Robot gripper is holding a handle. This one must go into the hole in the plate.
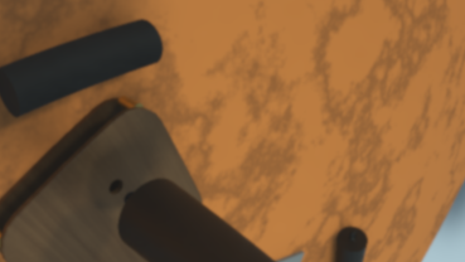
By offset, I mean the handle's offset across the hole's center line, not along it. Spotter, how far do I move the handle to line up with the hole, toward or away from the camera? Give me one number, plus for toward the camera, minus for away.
-2 mm
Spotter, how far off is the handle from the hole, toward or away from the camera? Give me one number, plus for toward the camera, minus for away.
+2 mm
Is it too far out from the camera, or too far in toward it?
Too far in toward the camera, 2 mm.
